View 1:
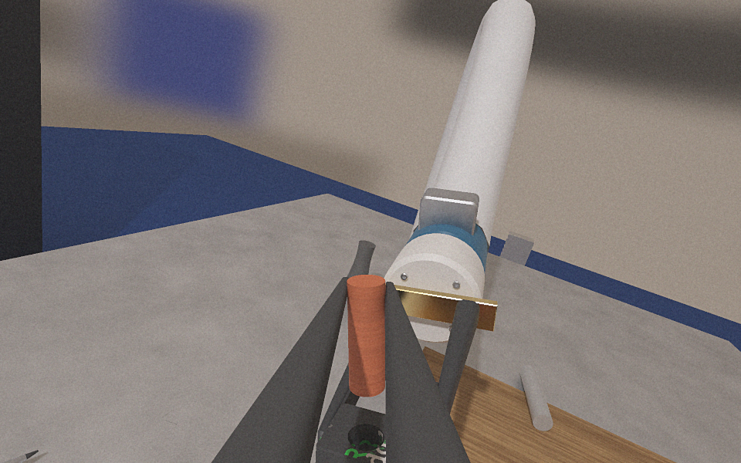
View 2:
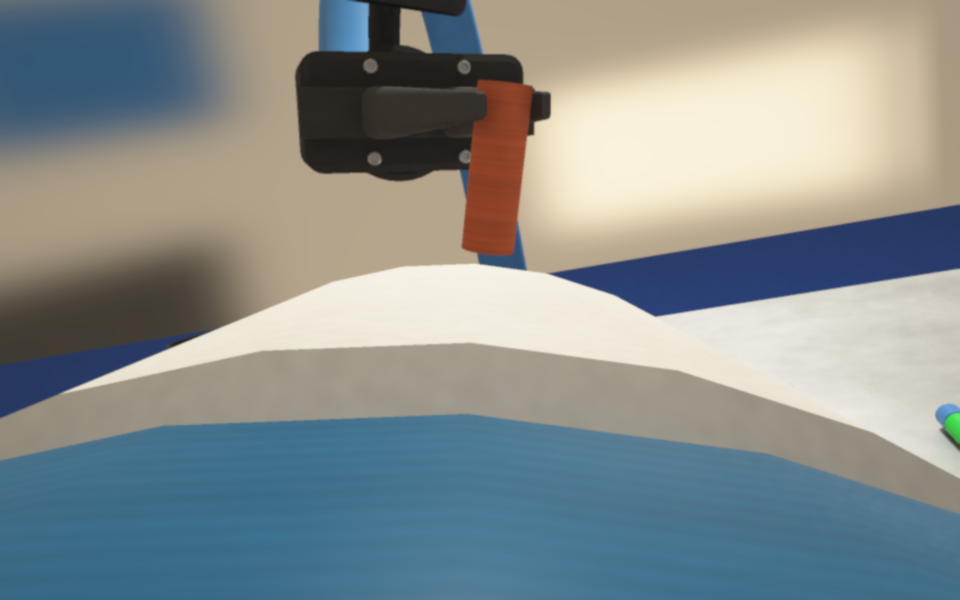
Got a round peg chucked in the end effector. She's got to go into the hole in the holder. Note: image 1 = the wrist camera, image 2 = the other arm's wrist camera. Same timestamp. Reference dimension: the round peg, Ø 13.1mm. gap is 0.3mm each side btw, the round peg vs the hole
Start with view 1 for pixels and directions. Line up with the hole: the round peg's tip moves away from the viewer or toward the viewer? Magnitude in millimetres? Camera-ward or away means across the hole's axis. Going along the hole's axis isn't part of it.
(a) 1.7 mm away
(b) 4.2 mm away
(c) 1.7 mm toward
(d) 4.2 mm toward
c
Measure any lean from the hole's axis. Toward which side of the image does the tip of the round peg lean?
Right
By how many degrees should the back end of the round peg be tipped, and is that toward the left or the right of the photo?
4°, toward the right.
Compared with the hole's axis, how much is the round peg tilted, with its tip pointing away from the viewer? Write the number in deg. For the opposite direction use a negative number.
1
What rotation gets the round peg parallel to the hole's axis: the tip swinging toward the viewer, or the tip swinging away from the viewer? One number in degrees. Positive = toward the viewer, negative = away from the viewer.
1
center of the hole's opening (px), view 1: x=366, y=436
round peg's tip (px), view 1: x=367, y=385
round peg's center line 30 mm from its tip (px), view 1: x=366, y=307
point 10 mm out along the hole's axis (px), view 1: x=367, y=412
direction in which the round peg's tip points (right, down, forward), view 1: [0.01, 0.98, 0.20]
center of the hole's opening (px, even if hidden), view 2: x=478, y=322
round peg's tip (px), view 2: x=487, y=249
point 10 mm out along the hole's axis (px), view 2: x=480, y=285
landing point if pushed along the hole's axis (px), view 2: x=483, y=324
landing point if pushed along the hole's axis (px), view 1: x=364, y=433
